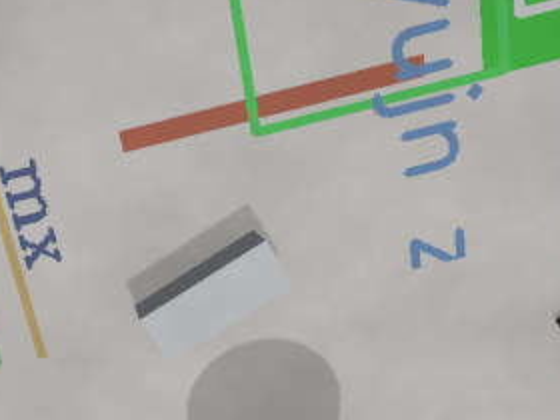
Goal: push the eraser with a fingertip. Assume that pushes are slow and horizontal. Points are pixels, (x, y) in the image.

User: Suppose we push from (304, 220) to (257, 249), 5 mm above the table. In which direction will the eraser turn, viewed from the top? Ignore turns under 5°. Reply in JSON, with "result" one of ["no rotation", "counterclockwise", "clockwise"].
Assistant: {"result": "no rotation"}
